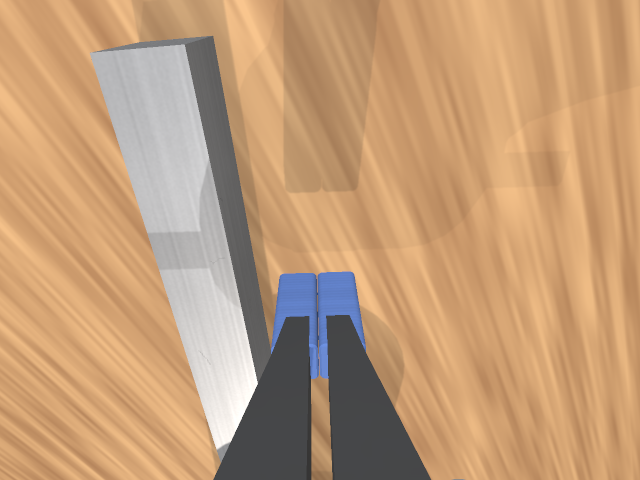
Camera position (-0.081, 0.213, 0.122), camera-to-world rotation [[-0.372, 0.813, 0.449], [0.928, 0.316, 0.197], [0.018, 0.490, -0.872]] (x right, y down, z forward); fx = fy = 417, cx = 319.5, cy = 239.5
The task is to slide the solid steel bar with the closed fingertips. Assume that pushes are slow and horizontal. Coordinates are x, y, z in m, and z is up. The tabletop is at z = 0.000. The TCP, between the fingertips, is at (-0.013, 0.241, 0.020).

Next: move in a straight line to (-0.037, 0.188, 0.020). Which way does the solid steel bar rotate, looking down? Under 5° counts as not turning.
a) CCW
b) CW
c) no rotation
a

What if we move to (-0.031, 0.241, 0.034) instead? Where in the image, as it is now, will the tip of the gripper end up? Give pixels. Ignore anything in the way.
(344, 263)

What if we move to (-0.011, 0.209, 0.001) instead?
(222, 228)
